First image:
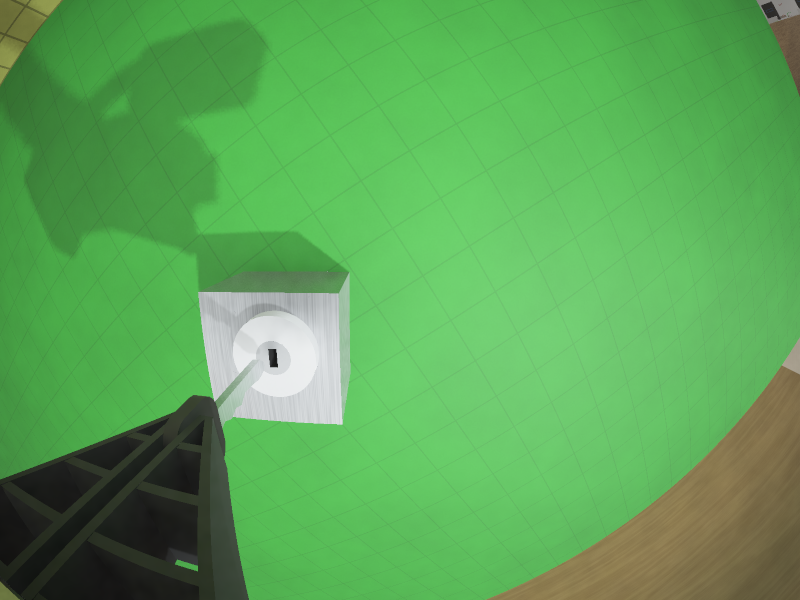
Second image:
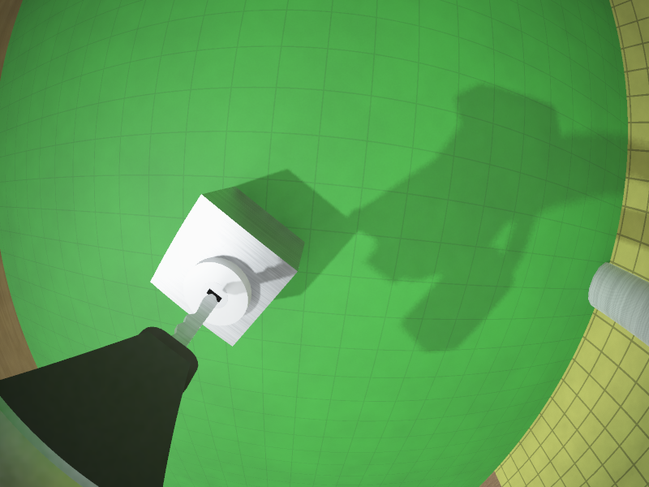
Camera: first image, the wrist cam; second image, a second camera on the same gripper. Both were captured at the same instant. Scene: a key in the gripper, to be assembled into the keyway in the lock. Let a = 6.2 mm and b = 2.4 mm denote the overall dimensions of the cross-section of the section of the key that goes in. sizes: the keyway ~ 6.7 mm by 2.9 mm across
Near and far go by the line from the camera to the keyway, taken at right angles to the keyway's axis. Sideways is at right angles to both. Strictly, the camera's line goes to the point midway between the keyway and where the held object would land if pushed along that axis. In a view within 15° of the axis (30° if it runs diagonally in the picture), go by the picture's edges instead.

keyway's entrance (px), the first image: (273, 358)
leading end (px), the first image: (260, 364)
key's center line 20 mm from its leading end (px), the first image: (236, 394)
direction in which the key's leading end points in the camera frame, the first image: [0.00, -0.24, 0.97]
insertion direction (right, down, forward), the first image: [-0.04, -0.23, 0.97]
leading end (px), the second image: (212, 297)
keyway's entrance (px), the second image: (214, 295)
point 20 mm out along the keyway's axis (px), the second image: (195, 319)
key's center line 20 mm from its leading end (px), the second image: (192, 321)
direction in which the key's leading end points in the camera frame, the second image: [0.00, -0.24, 0.97]
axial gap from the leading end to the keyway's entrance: 5.6 mm
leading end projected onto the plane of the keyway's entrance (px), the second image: (217, 291)
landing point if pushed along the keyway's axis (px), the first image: (265, 358)
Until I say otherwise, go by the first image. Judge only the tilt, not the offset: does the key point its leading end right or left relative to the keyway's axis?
right
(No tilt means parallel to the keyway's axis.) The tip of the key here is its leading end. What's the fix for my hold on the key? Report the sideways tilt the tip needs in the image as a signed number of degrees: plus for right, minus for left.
-2°
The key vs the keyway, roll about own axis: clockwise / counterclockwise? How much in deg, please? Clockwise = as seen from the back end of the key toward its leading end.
1° counterclockwise
